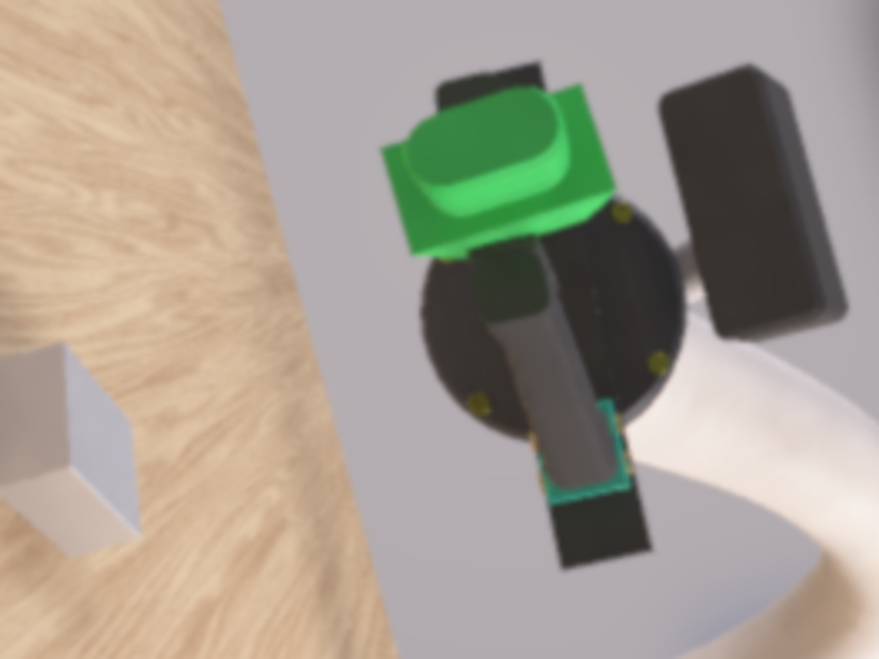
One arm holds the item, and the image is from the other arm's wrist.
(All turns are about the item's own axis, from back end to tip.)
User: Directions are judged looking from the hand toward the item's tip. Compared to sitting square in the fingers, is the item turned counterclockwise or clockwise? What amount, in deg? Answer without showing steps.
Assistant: 5 deg clockwise
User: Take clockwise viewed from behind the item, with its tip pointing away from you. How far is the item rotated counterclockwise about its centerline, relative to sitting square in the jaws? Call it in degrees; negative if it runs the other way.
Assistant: -5
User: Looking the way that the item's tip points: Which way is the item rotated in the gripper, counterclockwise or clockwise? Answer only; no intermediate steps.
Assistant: clockwise
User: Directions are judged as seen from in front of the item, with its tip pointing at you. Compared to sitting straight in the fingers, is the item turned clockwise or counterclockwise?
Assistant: counterclockwise
